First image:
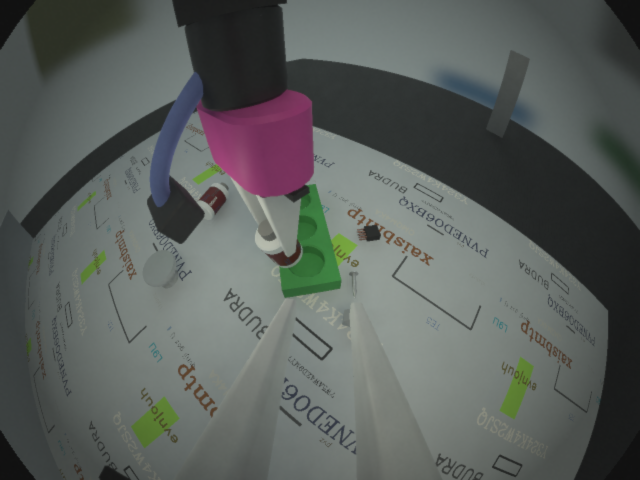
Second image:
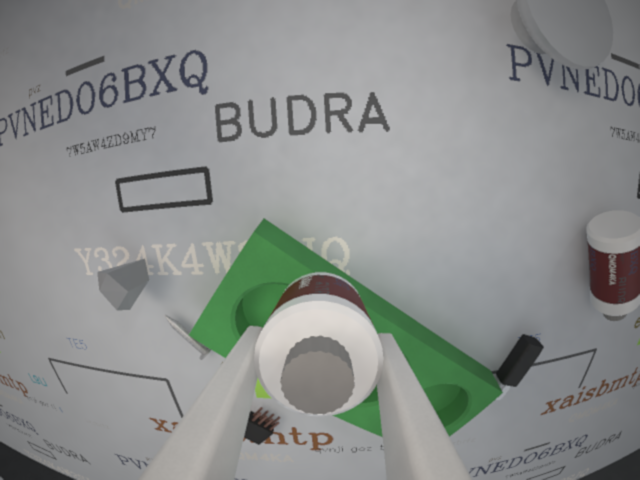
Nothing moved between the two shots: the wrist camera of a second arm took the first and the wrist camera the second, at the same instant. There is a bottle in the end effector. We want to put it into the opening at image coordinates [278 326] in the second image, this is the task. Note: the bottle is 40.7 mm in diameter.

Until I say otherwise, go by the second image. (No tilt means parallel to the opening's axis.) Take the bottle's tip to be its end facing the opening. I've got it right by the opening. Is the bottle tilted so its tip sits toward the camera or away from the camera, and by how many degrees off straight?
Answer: Tip away from the camera, 15°
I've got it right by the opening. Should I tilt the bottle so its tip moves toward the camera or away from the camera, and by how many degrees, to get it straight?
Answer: Tip toward the camera, 15°
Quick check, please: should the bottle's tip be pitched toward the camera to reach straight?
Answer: Yes
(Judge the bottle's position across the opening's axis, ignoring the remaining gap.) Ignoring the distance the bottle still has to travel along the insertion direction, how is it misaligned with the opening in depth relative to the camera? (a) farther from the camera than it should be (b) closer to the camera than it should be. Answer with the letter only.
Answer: b
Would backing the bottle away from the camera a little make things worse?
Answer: No
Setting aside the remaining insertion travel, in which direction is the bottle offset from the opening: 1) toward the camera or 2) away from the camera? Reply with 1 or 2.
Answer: 1
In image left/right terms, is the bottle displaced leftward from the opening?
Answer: No
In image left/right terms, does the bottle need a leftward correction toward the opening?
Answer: Yes
